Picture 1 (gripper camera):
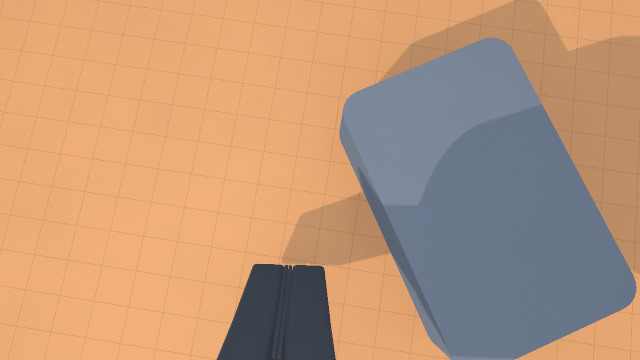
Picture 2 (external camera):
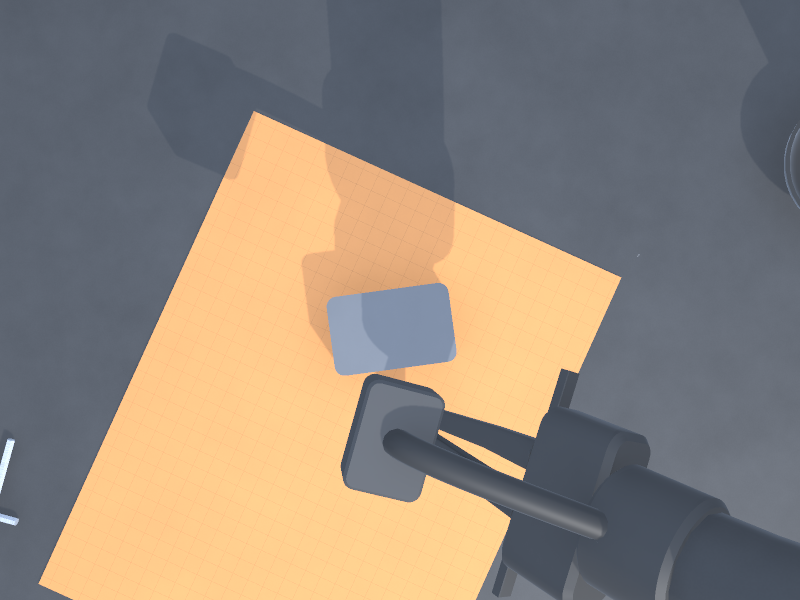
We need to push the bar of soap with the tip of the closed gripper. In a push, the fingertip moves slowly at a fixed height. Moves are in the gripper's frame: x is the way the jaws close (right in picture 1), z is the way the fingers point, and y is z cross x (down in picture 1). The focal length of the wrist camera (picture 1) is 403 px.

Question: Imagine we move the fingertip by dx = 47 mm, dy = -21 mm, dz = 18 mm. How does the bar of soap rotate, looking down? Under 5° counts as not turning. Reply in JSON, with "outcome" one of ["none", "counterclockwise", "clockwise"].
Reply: {"outcome": "clockwise"}
